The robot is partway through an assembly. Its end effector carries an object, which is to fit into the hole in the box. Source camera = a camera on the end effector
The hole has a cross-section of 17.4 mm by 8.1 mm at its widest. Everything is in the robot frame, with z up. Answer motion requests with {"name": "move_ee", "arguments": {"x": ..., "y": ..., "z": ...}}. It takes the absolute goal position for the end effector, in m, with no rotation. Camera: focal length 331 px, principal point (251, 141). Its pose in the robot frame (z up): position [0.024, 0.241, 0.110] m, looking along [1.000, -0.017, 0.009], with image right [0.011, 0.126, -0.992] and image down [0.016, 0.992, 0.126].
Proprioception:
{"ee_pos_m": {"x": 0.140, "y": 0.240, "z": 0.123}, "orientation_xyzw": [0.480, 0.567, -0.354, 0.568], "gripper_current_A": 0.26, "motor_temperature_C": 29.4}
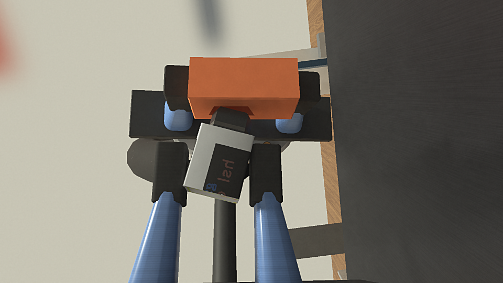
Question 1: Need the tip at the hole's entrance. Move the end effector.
{"name": "move_ee", "arguments": {"x": 0.143, "y": 0.239, "z": 0.124}}
